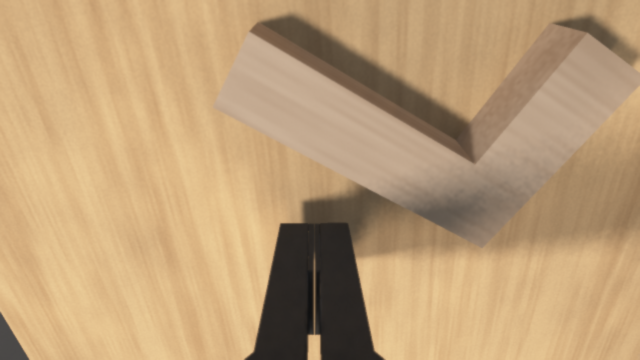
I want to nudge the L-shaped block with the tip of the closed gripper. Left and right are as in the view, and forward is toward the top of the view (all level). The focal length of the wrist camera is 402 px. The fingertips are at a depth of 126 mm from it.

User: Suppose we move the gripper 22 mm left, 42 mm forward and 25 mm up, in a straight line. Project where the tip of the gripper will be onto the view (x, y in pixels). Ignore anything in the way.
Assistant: (207, 170)

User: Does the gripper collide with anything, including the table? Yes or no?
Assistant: No
